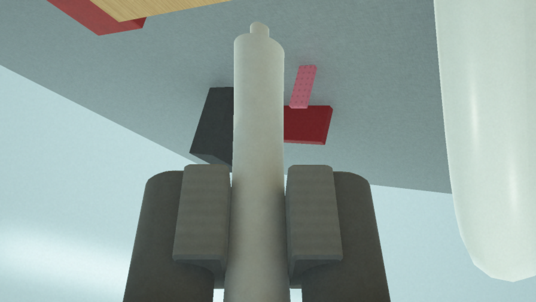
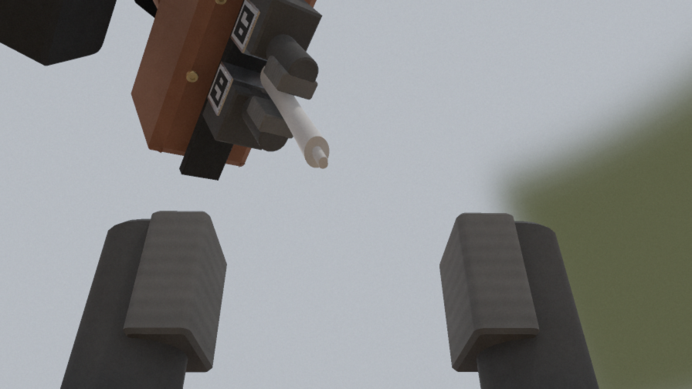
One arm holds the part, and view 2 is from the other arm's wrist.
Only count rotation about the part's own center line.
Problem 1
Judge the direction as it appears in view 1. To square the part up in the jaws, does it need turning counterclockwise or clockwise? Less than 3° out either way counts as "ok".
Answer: Counterclockwise

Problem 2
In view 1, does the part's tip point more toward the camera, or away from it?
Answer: Away

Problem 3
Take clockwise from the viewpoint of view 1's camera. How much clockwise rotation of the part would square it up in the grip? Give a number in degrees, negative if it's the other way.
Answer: -32

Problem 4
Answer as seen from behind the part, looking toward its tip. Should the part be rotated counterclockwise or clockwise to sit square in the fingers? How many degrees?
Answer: 32° counterclockwise
